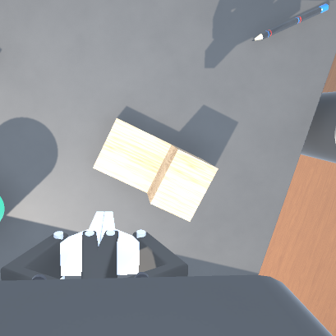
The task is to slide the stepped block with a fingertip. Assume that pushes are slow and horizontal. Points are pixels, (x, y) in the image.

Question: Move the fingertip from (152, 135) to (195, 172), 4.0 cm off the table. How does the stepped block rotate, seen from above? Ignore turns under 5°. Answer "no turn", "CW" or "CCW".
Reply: CW
